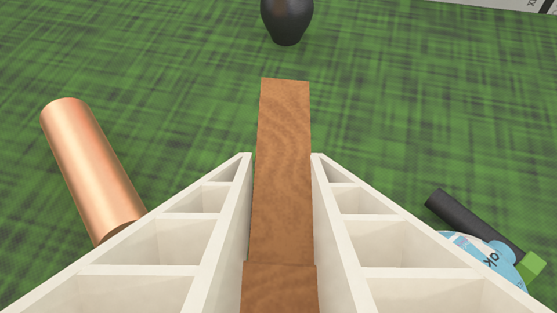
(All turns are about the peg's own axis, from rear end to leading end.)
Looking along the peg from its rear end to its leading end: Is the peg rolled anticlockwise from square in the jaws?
no
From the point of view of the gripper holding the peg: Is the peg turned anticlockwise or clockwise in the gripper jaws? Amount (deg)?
clockwise, 6°
